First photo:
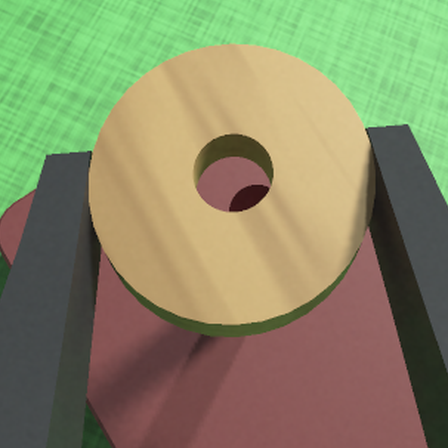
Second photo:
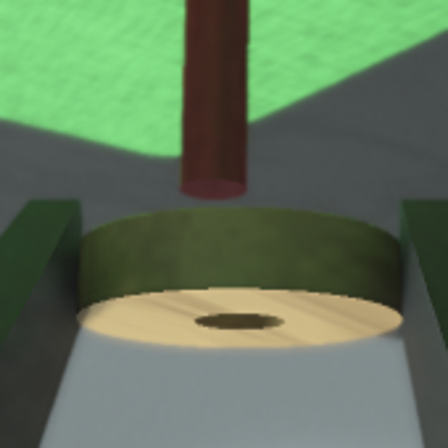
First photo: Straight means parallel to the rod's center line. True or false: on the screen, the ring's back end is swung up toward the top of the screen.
True

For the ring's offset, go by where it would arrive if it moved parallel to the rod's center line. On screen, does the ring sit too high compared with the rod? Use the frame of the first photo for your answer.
Yes

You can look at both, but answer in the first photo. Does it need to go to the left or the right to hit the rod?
right
